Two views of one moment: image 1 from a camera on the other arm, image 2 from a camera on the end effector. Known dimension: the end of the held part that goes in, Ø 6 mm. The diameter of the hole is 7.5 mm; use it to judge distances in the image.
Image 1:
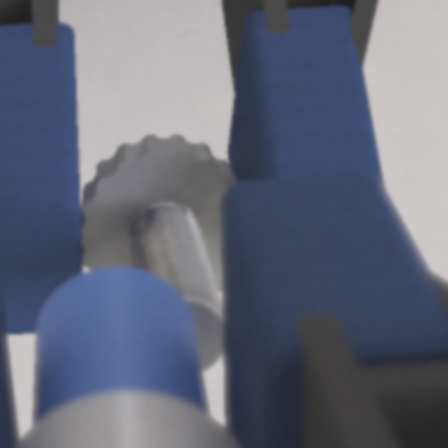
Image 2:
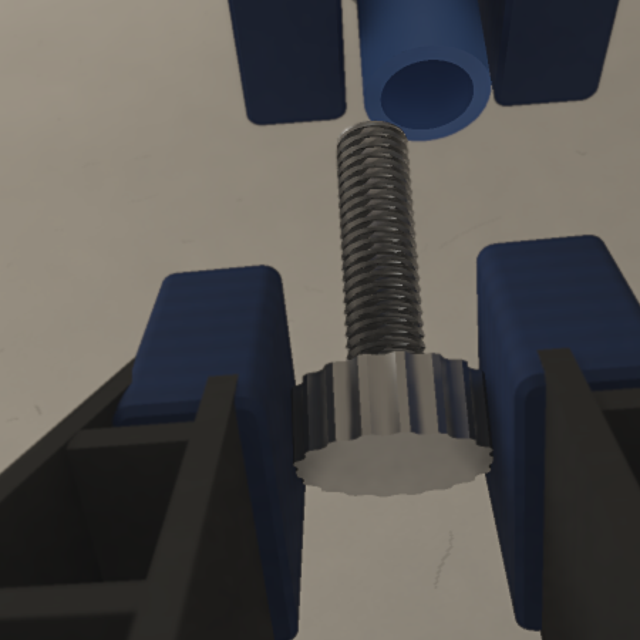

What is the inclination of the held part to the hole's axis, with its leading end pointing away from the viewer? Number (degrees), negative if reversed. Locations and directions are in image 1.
-7
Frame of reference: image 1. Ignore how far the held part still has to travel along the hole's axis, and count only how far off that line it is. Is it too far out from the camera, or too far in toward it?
Too far out from the camera, 2 mm.
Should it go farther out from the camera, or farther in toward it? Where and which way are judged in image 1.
Farther in toward the camera, 2 mm.
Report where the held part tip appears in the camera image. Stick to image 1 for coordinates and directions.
[185, 338]
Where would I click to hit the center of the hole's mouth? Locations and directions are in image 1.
[114, 337]
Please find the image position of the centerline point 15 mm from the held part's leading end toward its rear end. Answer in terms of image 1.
[170, 264]
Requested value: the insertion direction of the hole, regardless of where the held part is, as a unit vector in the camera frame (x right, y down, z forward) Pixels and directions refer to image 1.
[-0.05, 0.52, -0.85]
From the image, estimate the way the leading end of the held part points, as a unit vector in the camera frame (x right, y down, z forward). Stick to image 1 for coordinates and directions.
[-0.07, 0.41, -0.91]
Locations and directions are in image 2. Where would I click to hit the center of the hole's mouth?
[426, 96]
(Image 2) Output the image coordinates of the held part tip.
[371, 141]
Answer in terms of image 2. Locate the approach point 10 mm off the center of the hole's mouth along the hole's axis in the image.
[438, 191]
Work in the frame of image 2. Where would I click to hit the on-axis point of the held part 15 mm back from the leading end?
[382, 305]
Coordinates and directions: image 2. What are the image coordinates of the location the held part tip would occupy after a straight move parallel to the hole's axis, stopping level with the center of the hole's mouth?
[369, 118]
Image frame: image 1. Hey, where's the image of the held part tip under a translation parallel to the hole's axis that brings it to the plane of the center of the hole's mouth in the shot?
[188, 358]
